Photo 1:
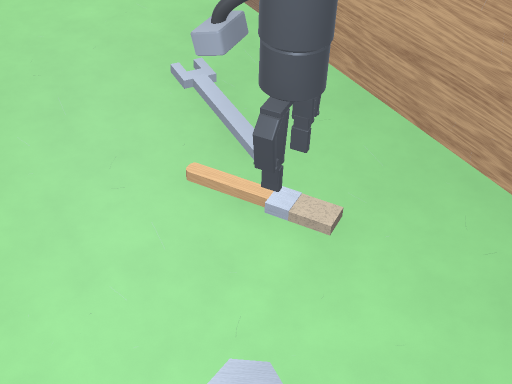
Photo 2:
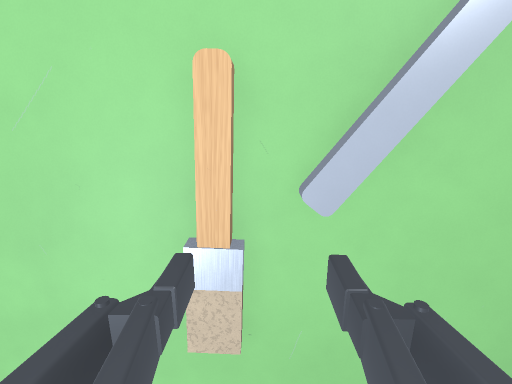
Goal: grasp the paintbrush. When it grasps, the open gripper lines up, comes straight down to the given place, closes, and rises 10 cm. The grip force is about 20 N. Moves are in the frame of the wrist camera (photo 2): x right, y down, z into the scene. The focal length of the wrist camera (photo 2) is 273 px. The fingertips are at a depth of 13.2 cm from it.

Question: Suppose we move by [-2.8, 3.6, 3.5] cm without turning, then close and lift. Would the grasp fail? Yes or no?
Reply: No

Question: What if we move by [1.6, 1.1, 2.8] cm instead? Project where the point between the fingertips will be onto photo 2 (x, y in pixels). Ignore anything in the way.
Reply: [287, 276]

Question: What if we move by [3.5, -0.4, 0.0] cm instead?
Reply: [332, 263]

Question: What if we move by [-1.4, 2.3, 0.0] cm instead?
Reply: [231, 318]

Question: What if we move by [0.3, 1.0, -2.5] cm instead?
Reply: [267, 316]

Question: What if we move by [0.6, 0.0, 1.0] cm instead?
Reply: [272, 266]

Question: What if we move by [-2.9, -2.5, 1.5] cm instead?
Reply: [205, 216]
